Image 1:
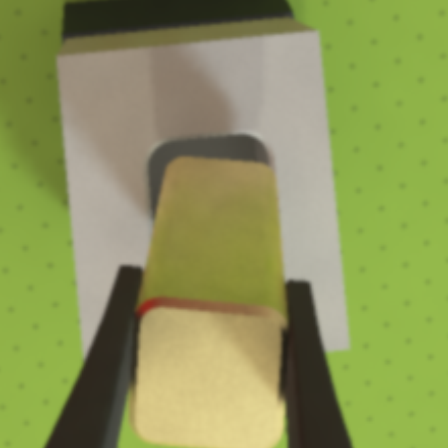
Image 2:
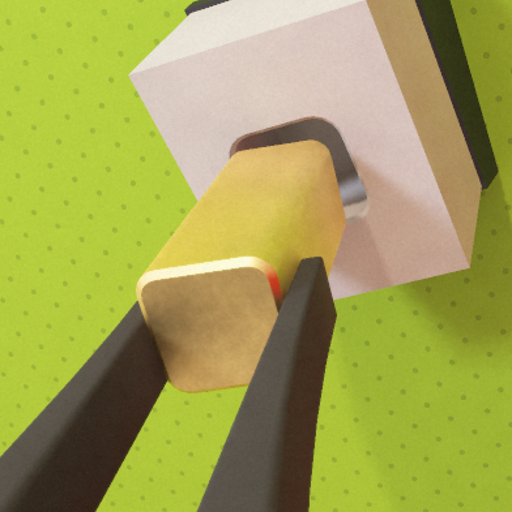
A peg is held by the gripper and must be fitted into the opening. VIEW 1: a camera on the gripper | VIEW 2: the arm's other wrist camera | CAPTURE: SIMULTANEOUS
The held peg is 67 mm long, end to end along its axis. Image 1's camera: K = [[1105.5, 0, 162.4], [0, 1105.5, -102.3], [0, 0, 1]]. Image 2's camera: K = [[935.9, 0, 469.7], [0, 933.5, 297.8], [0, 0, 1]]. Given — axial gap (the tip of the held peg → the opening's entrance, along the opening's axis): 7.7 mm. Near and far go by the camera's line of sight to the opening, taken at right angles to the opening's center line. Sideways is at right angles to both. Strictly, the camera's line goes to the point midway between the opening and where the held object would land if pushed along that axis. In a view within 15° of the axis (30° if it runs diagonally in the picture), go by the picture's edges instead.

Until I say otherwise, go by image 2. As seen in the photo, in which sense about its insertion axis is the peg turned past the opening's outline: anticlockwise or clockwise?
clockwise

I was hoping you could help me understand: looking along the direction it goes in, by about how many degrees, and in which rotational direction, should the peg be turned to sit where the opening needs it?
9° counterclockwise

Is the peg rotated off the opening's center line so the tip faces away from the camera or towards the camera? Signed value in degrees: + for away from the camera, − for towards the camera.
10

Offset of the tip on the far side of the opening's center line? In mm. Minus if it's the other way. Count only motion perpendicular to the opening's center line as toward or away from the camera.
-0.1

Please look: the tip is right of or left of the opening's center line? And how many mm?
1.1 mm left
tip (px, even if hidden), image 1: (218, 212)
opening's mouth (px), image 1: (212, 199)
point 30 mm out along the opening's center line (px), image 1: (224, 236)
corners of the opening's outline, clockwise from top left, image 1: (145, 144), (267, 131), (279, 255), (156, 268)
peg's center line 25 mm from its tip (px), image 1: (215, 261)
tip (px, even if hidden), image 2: (288, 193)
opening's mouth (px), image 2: (300, 180)
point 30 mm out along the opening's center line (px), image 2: (268, 246)
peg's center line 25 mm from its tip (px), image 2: (267, 234)
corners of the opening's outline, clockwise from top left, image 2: (224, 144), (330, 114), (373, 214), (273, 240)
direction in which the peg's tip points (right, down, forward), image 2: [0.00, -0.44, 0.90]
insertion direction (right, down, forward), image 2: [0.08, -0.57, 0.82]
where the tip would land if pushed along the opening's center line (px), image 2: (296, 177)
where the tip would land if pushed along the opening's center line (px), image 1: (215, 203)

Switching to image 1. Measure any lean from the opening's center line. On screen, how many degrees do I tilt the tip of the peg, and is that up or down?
8°, down

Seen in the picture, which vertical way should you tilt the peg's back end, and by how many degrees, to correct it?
Up, 8°

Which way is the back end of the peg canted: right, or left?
It's canted left.

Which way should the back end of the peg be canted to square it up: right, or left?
It should be canted right.
